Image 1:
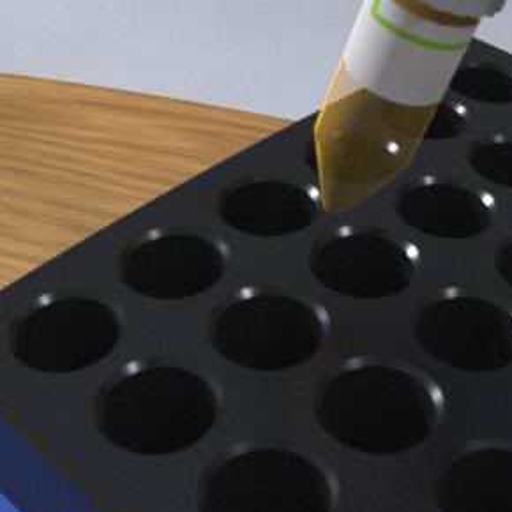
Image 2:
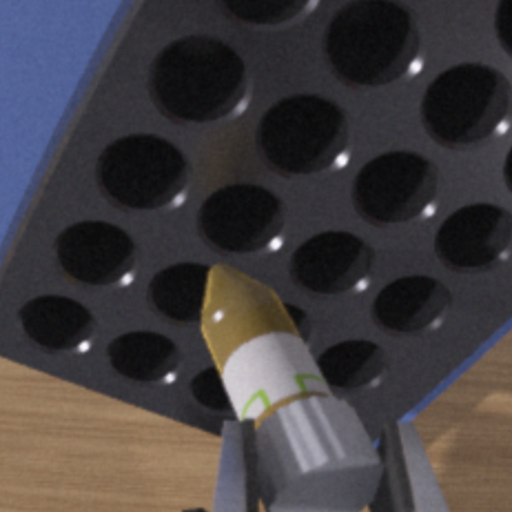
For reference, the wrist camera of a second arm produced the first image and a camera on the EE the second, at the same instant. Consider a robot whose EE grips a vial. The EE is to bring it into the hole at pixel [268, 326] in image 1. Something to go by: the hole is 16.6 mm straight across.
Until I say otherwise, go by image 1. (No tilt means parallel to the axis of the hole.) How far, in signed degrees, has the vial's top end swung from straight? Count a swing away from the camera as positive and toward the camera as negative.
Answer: -3.7°
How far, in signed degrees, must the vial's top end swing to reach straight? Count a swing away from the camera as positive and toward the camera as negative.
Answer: +3.7°
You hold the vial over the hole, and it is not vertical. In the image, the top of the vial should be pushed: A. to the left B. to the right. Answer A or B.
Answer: A
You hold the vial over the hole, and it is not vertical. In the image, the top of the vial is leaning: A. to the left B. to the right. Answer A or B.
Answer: B
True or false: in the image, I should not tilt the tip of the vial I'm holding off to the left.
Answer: True
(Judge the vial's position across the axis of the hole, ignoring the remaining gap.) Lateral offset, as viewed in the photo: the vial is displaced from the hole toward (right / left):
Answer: Right
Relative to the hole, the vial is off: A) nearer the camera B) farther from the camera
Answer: B
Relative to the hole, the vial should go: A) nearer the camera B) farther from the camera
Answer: A
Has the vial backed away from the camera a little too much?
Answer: Yes
